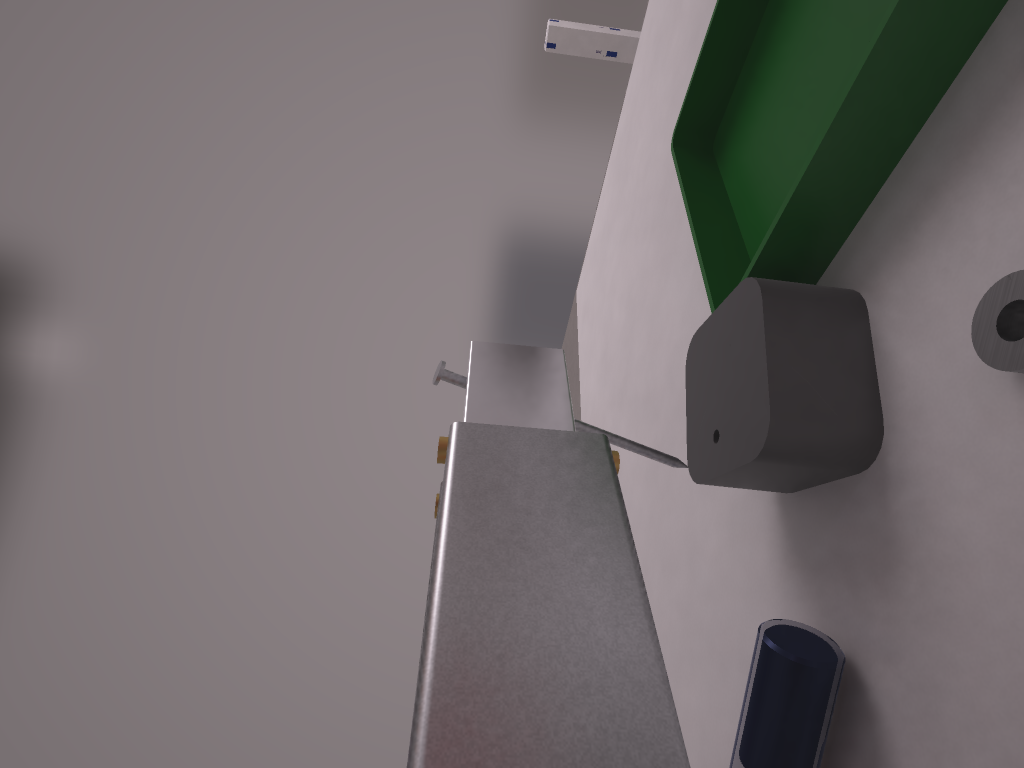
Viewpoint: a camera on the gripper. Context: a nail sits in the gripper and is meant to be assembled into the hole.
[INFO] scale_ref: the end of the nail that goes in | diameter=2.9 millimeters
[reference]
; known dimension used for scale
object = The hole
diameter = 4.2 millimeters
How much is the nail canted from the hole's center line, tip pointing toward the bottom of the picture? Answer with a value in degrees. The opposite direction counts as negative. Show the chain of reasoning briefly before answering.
Tip at (688,467)
50 mm back along its center line: (529,407)
If it were straight, that would be at (511,448)
The difference has a component of 42.9 px toward the top of the picture
At about 3.76 px/mm, that's 42.9 / 3.76 = 11.4 mm
Its rear end leans asin(11.4 / 50) = 13° that way, so its tip points toward the bottom of the picture
Answer: 13

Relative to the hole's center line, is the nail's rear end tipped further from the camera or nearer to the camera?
Nearer

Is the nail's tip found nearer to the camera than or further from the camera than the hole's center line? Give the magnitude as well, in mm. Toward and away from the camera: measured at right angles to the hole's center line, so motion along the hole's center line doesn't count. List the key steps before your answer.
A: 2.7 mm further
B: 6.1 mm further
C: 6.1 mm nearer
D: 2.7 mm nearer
Tip at (688,467), hole at (716,436)
Gap along the axis ≈ 9.9 mm
Pushed straight in, it lands at (722,471)
Its miss has a component of 9.0 px nearer to the camera
Scale that way ≈ 1.47 px/mm
Offset = 9.0 / 1.47 = 6.1 mm
Answer: C

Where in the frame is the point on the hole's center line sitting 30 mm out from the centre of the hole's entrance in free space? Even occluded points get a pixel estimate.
(615,425)

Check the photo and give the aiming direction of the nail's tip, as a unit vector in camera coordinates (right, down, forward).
[0.90, 0.35, 0.27]
